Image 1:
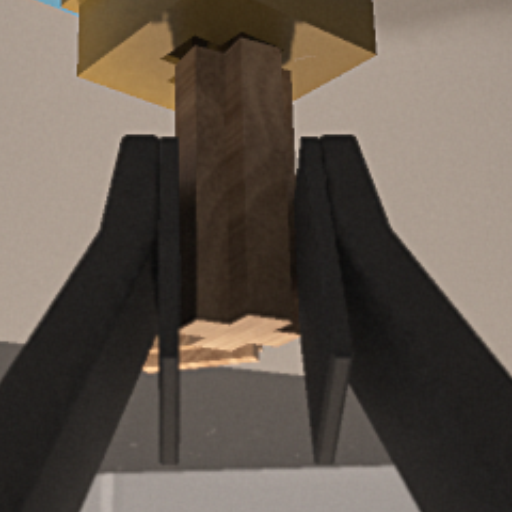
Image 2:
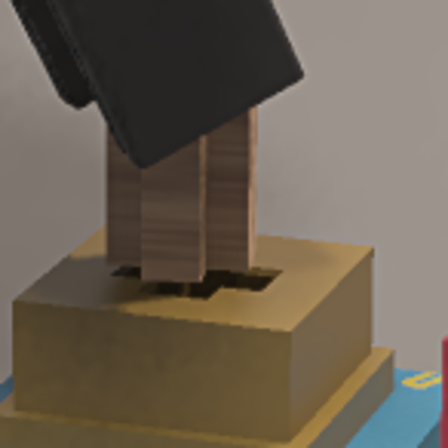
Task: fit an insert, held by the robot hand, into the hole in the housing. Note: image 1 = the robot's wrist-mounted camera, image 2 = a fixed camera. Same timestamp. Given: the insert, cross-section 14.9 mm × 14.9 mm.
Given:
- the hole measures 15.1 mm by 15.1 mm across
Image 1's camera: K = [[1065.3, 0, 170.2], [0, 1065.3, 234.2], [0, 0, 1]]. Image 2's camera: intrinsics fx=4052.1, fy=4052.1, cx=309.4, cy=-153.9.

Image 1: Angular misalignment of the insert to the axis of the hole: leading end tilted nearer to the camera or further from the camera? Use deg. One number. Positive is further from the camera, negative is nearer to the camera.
0

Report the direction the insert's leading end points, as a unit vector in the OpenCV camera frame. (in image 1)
[0.00, -0.93, 0.36]

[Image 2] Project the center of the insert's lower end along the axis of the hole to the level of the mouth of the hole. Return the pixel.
[180, 270]

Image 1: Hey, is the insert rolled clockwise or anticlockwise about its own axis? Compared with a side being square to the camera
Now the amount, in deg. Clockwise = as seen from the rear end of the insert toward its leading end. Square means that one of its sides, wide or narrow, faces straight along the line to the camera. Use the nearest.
30° clockwise

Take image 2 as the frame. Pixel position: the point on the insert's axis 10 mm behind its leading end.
[181, 166]

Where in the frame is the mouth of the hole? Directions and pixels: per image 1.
[224, 66]

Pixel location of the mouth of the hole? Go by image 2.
[197, 272]

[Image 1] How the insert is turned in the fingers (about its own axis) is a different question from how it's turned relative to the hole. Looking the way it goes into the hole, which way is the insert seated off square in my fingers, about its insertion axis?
Clockwise

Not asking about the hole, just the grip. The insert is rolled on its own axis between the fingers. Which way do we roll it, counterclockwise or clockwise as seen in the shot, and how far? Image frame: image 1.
Counterclockwise, 26°

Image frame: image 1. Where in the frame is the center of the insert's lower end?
[233, 68]

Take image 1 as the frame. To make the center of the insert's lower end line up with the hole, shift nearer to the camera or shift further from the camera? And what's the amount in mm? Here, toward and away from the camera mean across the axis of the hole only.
1 mm further

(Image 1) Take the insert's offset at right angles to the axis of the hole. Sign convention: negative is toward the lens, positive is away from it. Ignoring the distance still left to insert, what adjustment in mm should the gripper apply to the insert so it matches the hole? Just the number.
1

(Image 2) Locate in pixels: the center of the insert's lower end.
[180, 259]

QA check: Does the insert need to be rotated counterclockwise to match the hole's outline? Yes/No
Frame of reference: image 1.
No

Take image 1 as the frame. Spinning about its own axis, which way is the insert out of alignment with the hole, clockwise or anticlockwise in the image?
It's out anticlockwise.

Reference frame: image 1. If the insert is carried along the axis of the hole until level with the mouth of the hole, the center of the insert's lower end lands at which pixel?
[232, 60]

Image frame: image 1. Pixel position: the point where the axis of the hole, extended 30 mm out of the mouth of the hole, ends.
[228, 270]

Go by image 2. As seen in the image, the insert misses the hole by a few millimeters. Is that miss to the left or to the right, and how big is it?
To the left, 2 mm
